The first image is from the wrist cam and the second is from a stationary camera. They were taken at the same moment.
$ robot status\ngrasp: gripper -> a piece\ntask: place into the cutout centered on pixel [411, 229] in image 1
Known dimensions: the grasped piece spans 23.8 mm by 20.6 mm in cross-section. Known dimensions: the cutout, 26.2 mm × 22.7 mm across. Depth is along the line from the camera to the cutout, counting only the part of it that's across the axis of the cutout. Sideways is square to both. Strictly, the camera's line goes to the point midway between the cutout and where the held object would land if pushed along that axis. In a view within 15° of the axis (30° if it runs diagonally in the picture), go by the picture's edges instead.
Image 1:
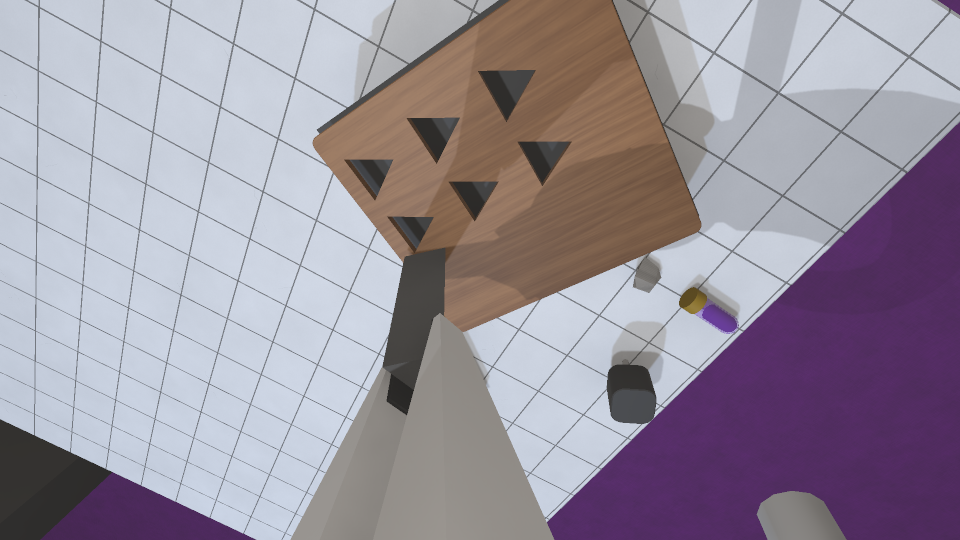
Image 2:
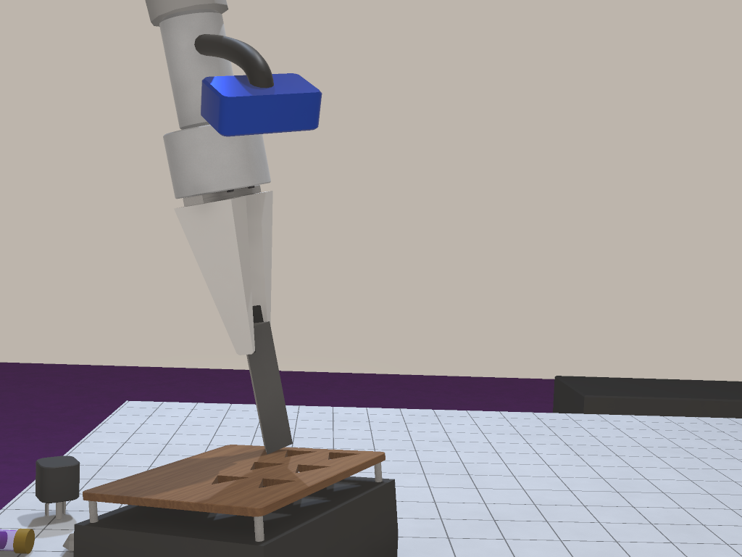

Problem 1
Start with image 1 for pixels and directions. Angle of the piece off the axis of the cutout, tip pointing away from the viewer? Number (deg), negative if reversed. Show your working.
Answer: If it were straight, the piece would be seen about 33° from end-on
It's seen about 27° from end-on
Its tail end leans 33 - 27 = 6° toward the viewer, so its tip points away from the viewer
Answer: 6
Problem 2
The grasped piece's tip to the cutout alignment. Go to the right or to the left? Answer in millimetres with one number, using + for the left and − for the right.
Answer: 15.8
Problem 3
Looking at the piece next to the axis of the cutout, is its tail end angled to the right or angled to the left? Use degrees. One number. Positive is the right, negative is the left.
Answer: 7
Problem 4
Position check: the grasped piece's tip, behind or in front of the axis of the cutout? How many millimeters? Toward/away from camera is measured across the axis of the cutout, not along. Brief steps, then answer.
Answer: Image 1: tip at (428, 262), cutout at (411, 229)
Image 2: tip at (274, 447), cutout at (296, 452)
Let g be the gap along the axis, d the offset away from image 1's camera, and s the offset to the right in image 1
s ≈ 15.8 mm
In image 1 it looks 12.5 mm out along the axis: 0.5 g + 0.87 d - 0.06 s = 12.5
In image 2 it looks 4.9 mm out along the axis: 0.98 g + 0.19 d = 4.9
Solving: g = 2.3 mm, d = 14.2 mm
Answer: Behind, 14.2 mm
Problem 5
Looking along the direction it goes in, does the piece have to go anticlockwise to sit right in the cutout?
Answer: No
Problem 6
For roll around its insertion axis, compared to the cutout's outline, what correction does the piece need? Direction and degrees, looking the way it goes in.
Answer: Clockwise 11°
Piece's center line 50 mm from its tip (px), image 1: (423, 311)
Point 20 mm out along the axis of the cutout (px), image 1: (402, 246)
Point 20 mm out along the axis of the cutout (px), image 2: (294, 425)
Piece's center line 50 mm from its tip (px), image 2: (262, 382)
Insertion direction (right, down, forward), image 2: [0.06, 1.00, 0.00]
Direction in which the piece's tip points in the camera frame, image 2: [0.17, 0.98, 0.13]
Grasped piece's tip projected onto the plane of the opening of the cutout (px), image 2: (274, 450)
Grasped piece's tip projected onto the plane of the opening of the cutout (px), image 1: (429, 260)
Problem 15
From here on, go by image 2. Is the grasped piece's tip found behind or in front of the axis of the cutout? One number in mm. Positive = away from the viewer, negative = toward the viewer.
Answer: 14.5
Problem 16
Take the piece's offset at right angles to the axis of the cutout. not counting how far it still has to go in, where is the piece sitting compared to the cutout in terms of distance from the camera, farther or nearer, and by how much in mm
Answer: farther, 14.5 mm
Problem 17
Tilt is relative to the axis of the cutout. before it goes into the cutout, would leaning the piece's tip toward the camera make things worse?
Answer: no
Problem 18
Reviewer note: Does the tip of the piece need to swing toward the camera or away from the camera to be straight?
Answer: The tip needs to swing 6° toward the camera.
